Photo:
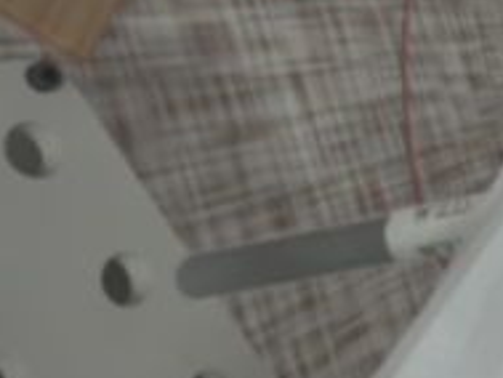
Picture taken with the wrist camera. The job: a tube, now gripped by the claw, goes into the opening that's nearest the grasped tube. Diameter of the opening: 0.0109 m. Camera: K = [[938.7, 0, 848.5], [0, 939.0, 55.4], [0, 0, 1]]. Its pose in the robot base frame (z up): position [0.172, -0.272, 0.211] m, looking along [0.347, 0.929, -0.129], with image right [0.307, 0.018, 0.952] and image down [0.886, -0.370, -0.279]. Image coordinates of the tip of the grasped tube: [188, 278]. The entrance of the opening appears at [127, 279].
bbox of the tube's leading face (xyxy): [168, 255, 208, 302]
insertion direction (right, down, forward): [-0.95, 0.28, 0.13]
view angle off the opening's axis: 44 deg
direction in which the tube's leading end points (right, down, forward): [-0.97, 0.20, 0.13]
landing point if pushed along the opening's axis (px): [141, 292]

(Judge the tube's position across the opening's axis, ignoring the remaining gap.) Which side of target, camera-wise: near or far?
Far.

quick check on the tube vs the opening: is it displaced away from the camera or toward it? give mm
away from the camera, 2.1 mm

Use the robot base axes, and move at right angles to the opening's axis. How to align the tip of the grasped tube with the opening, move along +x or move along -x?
-x

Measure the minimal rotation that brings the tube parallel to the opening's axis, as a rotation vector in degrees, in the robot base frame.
[-2, -4, 0]

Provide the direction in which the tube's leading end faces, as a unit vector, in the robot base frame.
[-0.07, 0.03, -1.00]

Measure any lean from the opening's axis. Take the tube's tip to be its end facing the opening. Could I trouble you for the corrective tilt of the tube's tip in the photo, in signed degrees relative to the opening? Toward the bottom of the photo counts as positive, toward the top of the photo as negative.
+4°

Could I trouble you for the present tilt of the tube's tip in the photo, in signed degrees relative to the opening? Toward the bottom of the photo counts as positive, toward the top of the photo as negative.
-4°
